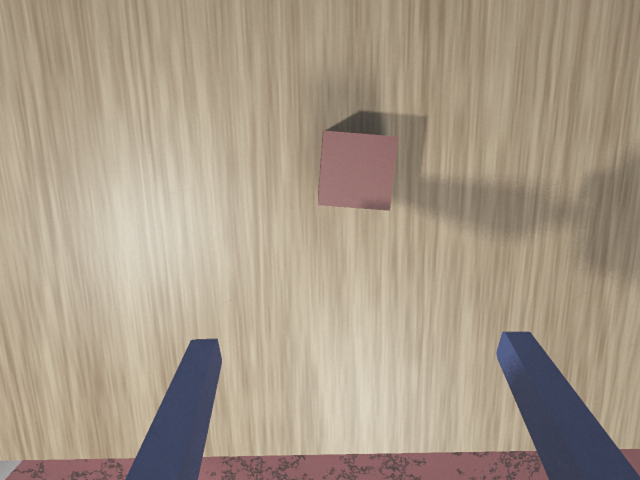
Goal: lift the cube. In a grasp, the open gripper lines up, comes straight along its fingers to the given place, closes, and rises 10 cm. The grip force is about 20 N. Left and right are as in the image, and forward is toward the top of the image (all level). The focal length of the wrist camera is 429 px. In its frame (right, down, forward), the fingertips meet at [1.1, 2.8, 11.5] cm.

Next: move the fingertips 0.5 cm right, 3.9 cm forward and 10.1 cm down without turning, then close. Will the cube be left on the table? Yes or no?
No
